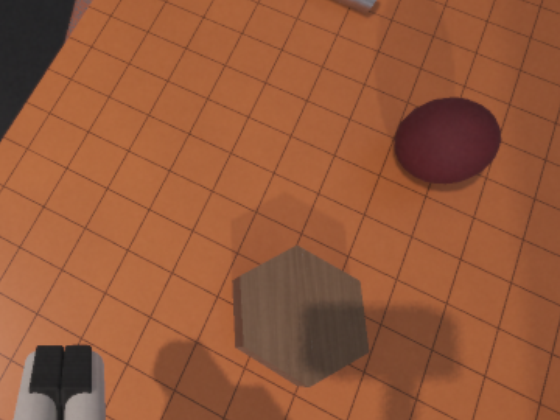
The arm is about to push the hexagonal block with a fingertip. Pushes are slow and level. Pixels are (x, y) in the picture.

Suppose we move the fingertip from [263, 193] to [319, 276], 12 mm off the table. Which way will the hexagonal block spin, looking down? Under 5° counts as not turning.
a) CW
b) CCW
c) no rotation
a
